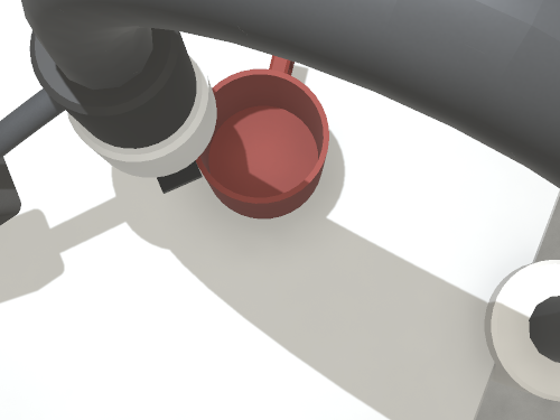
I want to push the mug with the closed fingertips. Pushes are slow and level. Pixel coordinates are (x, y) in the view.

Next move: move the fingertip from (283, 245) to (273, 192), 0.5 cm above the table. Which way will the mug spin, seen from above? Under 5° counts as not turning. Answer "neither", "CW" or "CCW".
neither
